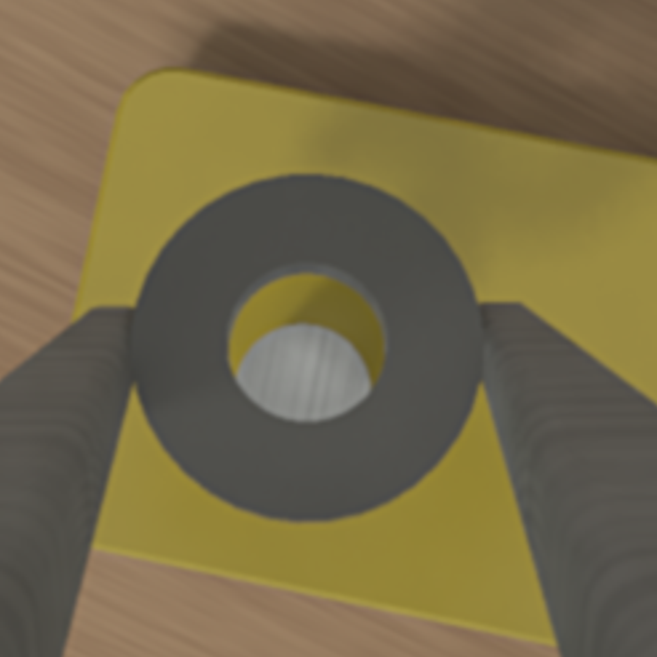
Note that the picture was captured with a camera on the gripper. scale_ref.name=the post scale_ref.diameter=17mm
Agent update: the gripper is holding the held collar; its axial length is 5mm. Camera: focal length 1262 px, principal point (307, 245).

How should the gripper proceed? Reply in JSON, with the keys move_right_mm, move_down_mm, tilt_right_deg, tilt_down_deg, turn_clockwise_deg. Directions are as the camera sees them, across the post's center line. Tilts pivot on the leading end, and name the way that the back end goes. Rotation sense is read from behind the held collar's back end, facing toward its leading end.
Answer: {"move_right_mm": -1.1, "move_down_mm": 5.4, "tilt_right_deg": -1, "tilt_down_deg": 11, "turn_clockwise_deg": 0}
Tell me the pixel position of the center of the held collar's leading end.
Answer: (307, 349)
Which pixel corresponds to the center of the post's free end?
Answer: (302, 392)
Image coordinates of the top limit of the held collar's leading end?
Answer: (307, 186)
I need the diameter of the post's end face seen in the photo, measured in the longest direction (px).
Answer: 136 px
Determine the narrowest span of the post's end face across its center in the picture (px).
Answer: 134 px
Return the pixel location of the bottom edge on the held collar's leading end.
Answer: (307, 524)
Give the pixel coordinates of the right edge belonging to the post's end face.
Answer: (370, 392)
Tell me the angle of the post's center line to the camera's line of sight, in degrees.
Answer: 3°
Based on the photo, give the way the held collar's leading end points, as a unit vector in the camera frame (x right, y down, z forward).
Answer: [0.00, 0.27, 0.96]
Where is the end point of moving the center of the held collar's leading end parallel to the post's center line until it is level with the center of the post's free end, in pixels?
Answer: (310, 349)
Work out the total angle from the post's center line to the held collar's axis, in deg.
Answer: 11°
